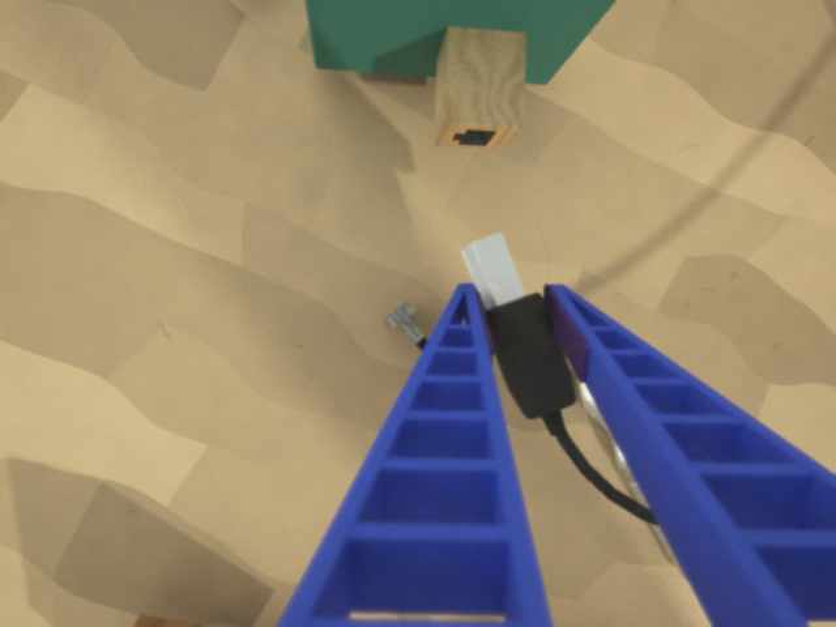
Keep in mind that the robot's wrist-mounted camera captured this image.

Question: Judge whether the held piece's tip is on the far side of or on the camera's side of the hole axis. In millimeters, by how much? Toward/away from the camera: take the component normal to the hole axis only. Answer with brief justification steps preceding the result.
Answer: Leading end at (484, 240), hole at (476, 138)
Gap along the axis ≈ 26.6 mm
Pushed straight in, it lands at (486, 123)
Its miss has a component of 14.2 px towards the camera
Scale that way ≈ 1.36 px/mm
Offset = 14.2 / 1.36 = 10.4 mm
Answer: Camera's side, 10.4 mm
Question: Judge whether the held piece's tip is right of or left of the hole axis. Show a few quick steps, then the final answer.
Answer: Leading end at (484, 240), hole at (476, 138)
Gap along the axis ≈ 26.6 mm
Pushed straight in, it lands at (486, 123)
Its miss has a component of 9.4 px right
Scale that way ≈ 4.26 px/mm
Offset = 9.4 / 4.26 = 2.2 mm
Answer: Right
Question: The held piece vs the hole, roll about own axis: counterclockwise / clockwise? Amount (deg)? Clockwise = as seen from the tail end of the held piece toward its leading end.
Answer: Counterclockwise, 7°
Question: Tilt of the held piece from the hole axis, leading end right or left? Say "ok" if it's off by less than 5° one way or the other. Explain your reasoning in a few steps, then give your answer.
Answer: Leading end at (484, 240)
30 mm back along its center line: (532, 365)
If it were straight, that would be at (481, 374)
The difference has a component of 50.9 px right
At about 4.53 px/mm, that's 50.9 / 4.53 = 11.2 mm
Its tail end leans asin(11.2 / 30) = 22° that way, so its leading end points left
Answer: Left
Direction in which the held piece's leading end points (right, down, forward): [-0.35, -0.93, 0.04]
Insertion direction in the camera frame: [0.02, -1.00, 0.04]
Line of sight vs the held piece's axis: 84°
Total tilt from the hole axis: 22°
